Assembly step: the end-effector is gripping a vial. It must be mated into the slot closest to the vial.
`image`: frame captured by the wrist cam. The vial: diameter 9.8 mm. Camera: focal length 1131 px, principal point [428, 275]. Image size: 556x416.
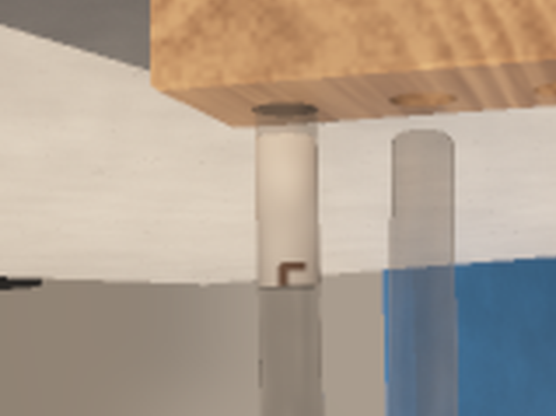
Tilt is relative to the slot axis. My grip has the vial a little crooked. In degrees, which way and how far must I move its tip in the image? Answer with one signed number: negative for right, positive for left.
2°
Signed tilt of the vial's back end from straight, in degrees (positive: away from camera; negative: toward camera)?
-10°
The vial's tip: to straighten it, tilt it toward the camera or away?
Toward, by 10°.
